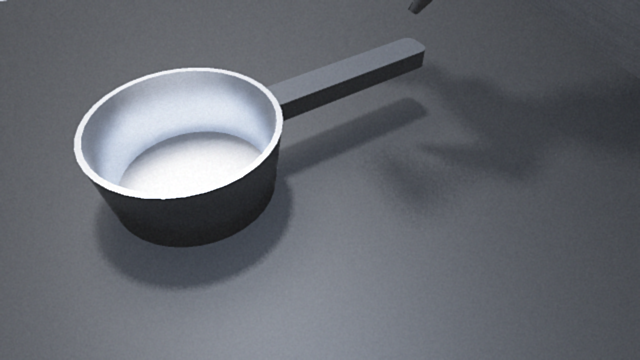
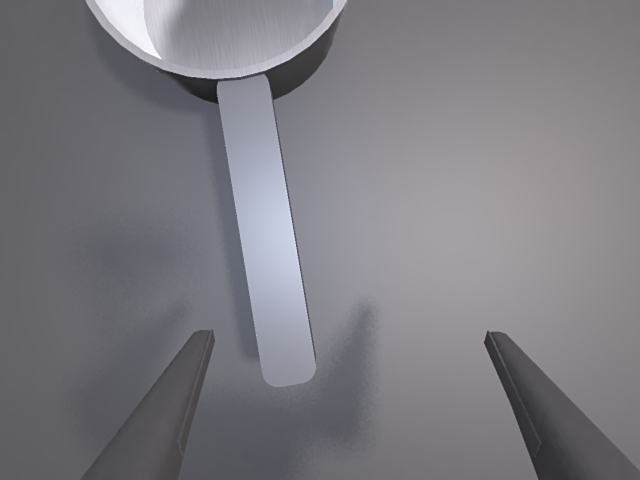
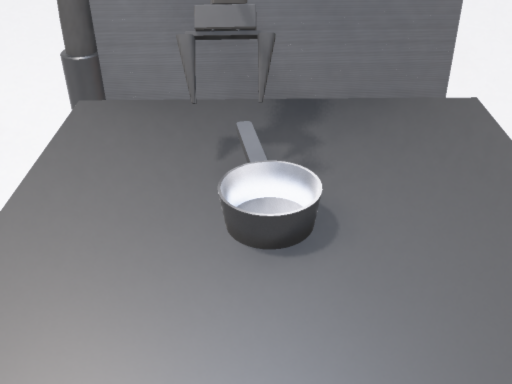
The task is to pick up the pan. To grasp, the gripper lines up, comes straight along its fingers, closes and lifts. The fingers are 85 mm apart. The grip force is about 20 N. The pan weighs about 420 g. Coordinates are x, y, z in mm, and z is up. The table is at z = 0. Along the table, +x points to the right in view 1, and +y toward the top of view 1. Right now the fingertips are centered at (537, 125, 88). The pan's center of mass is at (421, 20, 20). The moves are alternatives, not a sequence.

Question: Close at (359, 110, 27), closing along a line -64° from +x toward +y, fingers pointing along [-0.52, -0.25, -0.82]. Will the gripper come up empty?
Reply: Yes.

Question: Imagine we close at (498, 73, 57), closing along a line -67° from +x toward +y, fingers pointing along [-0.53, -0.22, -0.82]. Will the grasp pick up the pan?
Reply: No.

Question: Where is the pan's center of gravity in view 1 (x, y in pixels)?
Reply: (205, 155)

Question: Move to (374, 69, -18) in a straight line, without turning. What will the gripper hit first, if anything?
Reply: The pan
